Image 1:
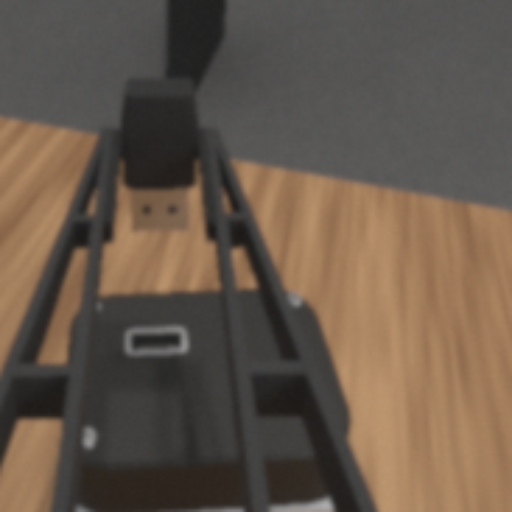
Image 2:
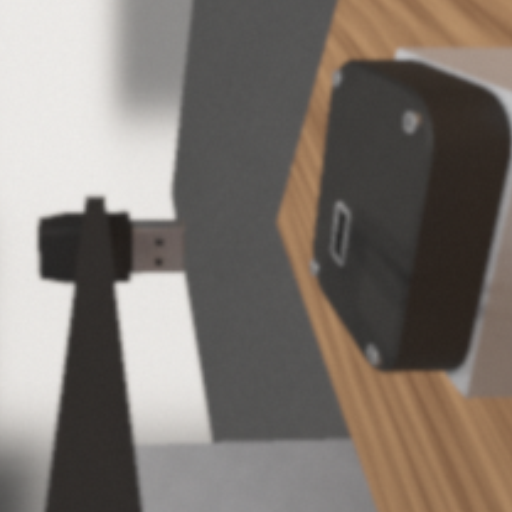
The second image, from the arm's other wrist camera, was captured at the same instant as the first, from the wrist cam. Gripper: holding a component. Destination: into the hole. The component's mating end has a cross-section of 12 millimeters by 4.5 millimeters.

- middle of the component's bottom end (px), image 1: (159, 224)
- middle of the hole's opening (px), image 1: (156, 341)
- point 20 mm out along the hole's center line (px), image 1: (157, 276)
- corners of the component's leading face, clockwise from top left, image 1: (131, 218), (187, 217), (188, 231), (131, 232)
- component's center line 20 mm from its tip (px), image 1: (159, 144)
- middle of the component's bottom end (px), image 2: (182, 245)
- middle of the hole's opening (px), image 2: (340, 233)
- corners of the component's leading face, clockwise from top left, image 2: (182, 218), (185, 228), (183, 273), (180, 262)
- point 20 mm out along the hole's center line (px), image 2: (257, 234)
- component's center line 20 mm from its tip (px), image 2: (96, 247)
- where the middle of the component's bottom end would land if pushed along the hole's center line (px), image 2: (348, 243)
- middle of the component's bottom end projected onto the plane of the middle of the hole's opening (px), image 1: (157, 358)
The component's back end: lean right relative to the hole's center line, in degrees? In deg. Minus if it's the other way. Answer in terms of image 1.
-1
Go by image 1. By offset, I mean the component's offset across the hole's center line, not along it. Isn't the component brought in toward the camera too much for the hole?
Yes
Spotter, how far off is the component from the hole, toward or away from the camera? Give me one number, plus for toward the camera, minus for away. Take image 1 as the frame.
+4.8 mm
